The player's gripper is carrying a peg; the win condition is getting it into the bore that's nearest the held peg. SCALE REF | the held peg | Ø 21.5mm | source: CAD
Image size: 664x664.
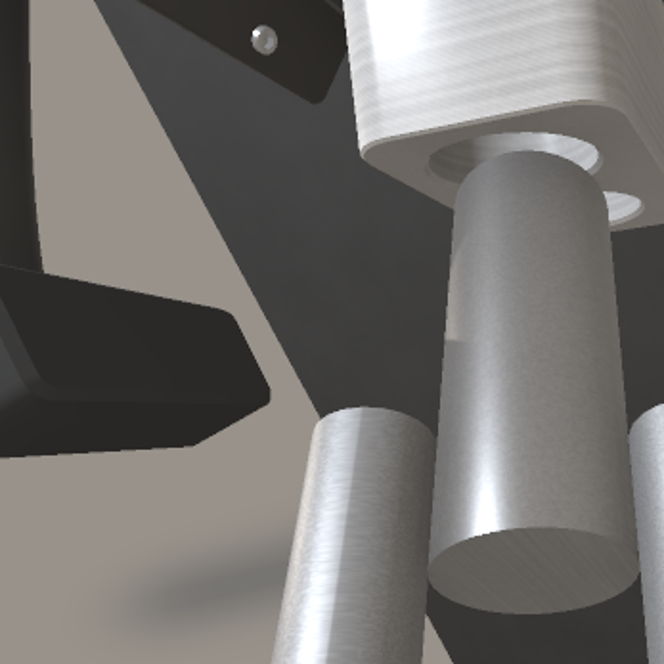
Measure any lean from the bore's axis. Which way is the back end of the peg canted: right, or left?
It's canted left.

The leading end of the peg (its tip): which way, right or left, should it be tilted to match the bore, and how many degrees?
Left, 3.8°

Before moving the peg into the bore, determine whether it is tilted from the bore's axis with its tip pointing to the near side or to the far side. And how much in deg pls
far side, 34.7 degrees

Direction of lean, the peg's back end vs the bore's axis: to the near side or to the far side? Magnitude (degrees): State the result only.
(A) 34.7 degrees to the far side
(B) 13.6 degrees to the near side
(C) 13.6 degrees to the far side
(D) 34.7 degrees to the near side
D

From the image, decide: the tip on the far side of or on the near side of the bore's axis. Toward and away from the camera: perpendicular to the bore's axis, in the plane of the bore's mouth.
far side

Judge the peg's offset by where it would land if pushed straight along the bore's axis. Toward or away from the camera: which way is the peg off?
Away from the camera

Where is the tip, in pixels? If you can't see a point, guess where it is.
[532, 216]

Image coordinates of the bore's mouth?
[515, 166]

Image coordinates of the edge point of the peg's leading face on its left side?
[455, 218]

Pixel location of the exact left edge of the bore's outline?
[429, 172]

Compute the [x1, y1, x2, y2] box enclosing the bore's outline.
[429, 134, 598, 192]

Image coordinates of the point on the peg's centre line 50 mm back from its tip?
[535, 532]

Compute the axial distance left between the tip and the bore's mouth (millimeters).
6.2 mm

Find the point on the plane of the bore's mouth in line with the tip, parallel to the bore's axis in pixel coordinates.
[528, 171]

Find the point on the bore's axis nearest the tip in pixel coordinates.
[519, 212]
